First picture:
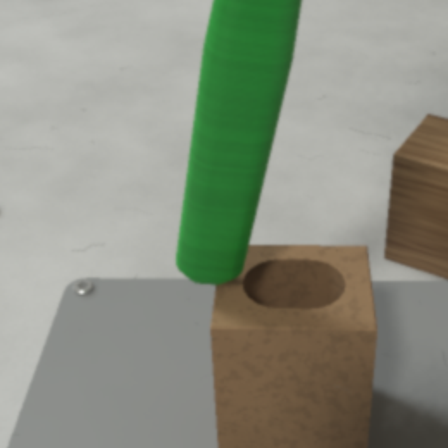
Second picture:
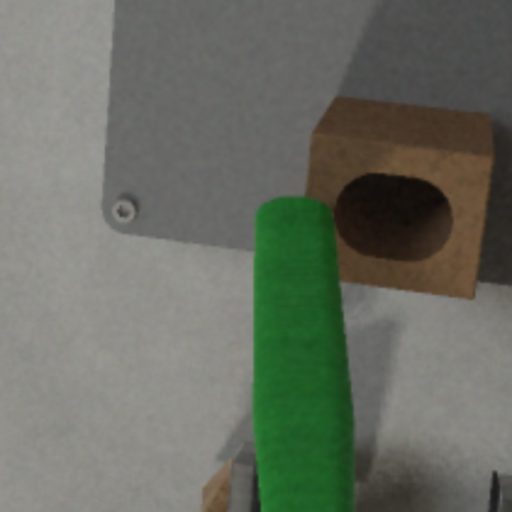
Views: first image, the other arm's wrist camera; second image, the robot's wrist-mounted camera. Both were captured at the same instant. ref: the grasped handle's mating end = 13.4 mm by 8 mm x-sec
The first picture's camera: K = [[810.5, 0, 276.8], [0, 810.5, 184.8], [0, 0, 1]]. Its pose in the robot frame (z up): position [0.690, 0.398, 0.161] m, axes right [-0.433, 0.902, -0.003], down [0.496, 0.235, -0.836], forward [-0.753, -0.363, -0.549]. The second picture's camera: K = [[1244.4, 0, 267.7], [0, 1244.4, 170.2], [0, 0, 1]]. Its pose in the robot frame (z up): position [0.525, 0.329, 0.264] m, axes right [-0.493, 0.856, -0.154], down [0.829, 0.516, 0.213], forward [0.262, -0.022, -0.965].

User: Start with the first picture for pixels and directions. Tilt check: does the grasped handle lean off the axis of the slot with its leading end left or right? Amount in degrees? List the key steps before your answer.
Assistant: Leading end at (207, 274)
50 mm back along its center line: (242, 82)
If it were straight, that would be at (192, 36)
The difference has a component of 51.3 px right
At about 6.36 px/mm, that's 51.3 / 6.36 = 8.1 mm
Its tail end leans asin(8.1 / 50) = 9° that way, so its leading end points left
Final answer: Left, 9 deg
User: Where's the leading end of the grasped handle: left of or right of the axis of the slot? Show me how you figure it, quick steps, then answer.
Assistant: Leading end at (207, 274), slot at (293, 283)
Gap along the axis ≈ 2.1 mm
Pushed straight in, it lands at (208, 282)
Its miss has a component of 85.6 px left
Scale that way ≈ 5.05 px/mm
Offset = 85.6 / 5.05 = 17.0 mm
Final answer: Left
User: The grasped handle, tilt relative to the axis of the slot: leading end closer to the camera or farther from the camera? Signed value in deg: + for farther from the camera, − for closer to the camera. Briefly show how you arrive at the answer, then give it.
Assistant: If it were straight, the grasped handle would be seen about 51° from end-on
It's seen about 36° from end-on
Its tail end leans 51 - 36 = 15° closer to the camera, so its leading end points farther from the camera
Final answer: 15
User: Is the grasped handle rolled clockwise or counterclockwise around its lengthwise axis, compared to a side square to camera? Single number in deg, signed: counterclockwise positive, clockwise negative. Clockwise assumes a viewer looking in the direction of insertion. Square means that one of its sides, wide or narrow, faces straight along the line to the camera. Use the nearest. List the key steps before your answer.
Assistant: Across its leading end, its midline runs from (187, 272) to (227, 275)
Square to the camera, that would run from (187, 270) to (227, 277)
So it's rolled about 7° counterclockwise
Final answer: 7
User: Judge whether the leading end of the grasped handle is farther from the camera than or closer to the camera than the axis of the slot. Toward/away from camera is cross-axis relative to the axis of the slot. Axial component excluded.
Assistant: Farther
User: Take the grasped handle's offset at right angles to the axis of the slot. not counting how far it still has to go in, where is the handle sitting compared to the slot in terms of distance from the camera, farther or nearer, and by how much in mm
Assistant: farther, 1.0 mm
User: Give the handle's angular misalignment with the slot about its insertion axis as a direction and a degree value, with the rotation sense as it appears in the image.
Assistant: anticlockwise 4 deg
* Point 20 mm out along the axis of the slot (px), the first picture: (294, 199)
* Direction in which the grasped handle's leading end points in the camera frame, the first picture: [-0.17, 0.66, 0.73]
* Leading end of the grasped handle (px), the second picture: (293, 208)
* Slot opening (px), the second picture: (393, 217)
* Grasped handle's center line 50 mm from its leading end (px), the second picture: (302, 388)
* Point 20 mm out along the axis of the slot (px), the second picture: (385, 249)
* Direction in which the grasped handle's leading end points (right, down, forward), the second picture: [0.00, -0.46, 0.89]
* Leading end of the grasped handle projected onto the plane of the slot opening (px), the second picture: (295, 205)
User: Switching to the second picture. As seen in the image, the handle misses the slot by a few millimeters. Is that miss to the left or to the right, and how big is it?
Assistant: To the left, 16.4 mm
